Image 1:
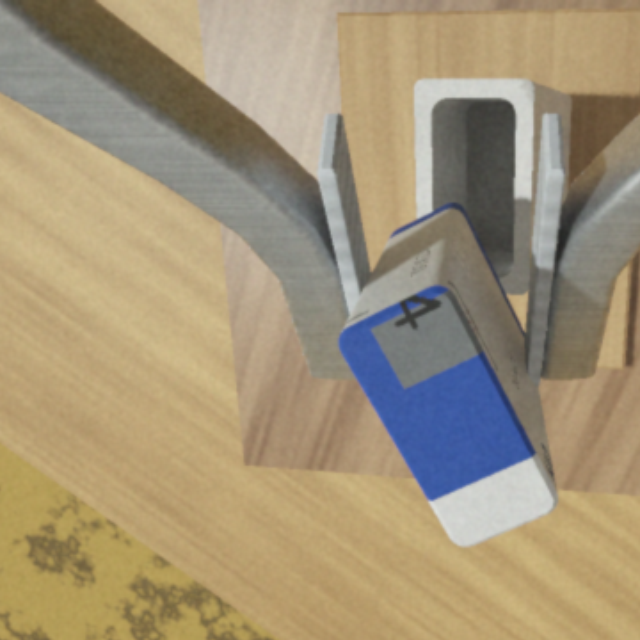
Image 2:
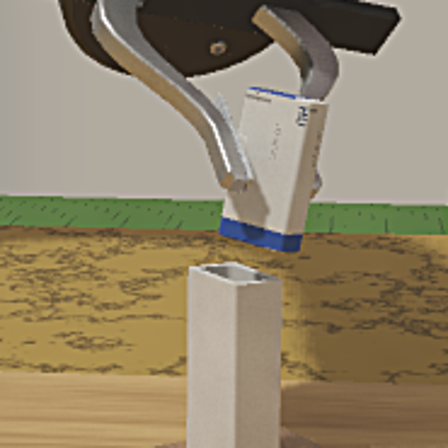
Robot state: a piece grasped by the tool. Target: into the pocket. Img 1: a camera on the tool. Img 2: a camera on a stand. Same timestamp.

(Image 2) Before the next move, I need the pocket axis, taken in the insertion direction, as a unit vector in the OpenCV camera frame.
[-0.02, 0.99, 0.12]

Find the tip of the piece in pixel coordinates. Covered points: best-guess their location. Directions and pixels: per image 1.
(462, 294)

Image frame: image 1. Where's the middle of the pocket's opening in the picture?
(473, 190)

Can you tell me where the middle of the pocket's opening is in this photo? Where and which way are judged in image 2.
(234, 273)

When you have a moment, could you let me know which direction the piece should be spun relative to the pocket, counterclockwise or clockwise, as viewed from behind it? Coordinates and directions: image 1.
Clockwise

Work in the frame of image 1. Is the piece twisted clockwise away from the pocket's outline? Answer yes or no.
No

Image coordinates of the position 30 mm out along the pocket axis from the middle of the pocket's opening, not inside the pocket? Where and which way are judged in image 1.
(416, 215)

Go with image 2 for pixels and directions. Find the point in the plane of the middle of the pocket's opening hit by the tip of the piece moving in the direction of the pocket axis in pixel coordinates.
(258, 281)

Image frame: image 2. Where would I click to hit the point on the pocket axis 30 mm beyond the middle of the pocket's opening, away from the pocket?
(235, 165)

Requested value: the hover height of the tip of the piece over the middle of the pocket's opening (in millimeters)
10.3

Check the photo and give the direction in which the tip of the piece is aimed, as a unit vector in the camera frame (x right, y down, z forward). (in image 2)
[-0.20, 0.98, 0.08]

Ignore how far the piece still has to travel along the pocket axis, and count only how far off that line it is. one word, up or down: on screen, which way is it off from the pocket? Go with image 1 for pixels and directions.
down

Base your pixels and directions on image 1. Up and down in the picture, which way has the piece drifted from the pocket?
Down

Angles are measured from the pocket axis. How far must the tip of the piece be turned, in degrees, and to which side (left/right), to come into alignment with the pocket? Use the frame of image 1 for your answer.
10 degrees, right

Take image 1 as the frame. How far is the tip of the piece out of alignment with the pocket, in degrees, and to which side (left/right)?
10 degrees, left

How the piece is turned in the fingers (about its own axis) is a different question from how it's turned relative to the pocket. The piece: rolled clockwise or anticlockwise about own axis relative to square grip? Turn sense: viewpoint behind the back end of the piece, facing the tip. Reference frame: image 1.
anticlockwise

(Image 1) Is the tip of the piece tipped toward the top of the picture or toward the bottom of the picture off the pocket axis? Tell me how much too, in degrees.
3° up

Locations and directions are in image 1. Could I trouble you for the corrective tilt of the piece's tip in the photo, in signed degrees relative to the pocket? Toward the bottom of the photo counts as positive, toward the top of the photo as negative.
+3°

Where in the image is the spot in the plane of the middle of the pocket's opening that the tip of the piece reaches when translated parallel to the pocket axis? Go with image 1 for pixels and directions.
(477, 280)

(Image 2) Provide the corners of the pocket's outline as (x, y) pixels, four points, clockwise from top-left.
(197, 267), (231, 264), (272, 279), (237, 282)

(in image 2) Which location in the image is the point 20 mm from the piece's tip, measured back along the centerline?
(273, 171)

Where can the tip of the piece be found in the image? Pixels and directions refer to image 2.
(258, 243)

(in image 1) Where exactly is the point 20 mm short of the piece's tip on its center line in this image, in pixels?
(458, 345)

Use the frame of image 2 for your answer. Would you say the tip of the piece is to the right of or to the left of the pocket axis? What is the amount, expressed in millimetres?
6.4 mm right

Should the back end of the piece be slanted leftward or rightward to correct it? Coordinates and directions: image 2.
It should be slanted leftward.
